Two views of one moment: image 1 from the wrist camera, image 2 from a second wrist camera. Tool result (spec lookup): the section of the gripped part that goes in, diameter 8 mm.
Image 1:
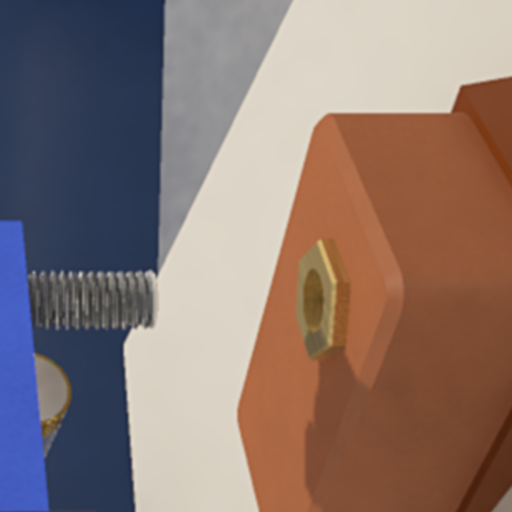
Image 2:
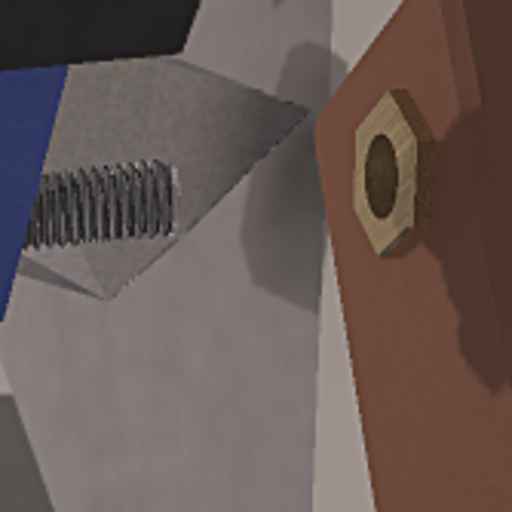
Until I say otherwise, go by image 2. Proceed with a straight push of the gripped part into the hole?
Yes. It's lined up and straight, so guide it straight in.
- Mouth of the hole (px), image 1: [312, 300]
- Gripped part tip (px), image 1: [153, 300]
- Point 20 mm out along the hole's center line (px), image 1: [162, 300]
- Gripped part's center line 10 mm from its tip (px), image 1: [78, 300]
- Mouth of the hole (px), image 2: [380, 177]
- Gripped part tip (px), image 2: [170, 197]
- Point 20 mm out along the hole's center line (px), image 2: [183, 196]
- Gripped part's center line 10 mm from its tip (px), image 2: [71, 207]
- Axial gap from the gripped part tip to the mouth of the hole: 21.3 mm
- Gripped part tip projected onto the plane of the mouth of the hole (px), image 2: [381, 176]
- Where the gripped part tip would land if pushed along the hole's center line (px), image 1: [312, 300]
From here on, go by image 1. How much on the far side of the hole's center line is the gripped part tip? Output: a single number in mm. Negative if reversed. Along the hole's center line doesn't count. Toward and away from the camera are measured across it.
0.0
